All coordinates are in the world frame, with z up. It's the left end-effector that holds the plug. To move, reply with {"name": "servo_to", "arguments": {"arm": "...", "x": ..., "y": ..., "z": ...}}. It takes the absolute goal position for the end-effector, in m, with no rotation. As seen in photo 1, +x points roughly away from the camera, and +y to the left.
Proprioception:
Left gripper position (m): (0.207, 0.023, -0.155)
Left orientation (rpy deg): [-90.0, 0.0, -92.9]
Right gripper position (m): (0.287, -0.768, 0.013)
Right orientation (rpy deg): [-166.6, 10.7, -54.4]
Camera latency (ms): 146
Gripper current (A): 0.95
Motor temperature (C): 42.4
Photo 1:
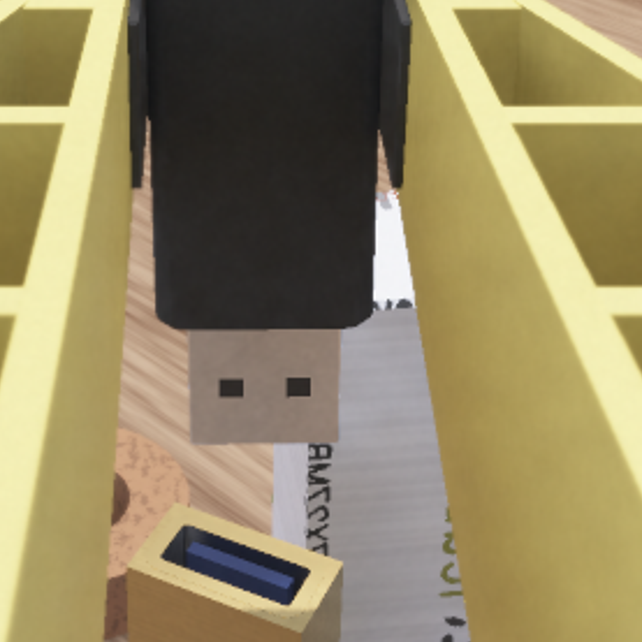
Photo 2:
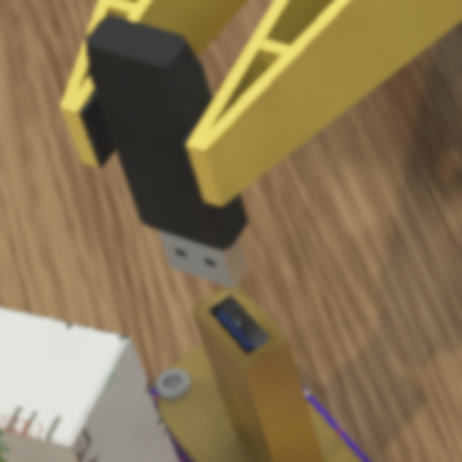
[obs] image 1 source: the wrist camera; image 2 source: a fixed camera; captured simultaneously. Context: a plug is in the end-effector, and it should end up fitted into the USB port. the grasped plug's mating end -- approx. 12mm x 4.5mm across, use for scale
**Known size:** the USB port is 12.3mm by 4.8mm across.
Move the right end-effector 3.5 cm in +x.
{"name": "servo_to", "arguments": {"arm": "right", "x": 0.322, "y": -0.768, "z": 0.013}}
